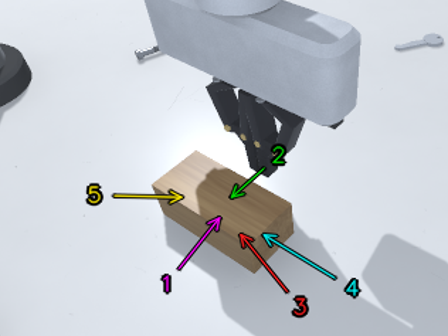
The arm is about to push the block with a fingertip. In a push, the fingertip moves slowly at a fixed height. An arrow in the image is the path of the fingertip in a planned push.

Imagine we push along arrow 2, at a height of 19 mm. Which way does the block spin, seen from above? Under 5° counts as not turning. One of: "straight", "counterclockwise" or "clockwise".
straight
